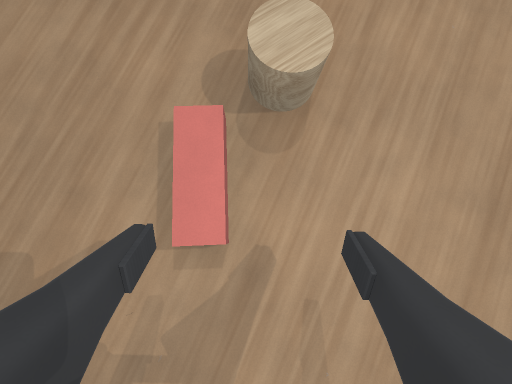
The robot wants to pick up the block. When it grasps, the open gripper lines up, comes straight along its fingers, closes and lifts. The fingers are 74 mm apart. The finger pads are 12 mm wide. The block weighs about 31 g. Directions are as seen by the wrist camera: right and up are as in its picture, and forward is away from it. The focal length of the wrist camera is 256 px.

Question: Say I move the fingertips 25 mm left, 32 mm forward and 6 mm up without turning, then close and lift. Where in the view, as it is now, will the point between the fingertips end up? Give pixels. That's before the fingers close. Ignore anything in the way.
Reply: [202, 215]

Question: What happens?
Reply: It's held firmly, and lifts cleanly.

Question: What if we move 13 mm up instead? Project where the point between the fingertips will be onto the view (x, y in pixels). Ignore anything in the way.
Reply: [249, 206]
